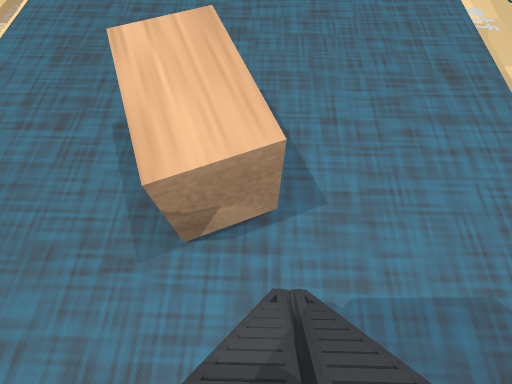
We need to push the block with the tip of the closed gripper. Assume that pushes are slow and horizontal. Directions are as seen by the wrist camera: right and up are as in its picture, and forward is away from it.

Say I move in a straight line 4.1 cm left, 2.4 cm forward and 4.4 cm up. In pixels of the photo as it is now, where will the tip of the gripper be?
(187, 177)

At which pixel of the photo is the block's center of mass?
(197, 125)

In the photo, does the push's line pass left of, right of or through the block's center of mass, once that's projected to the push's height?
Left of it

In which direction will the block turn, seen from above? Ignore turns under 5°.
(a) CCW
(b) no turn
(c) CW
c
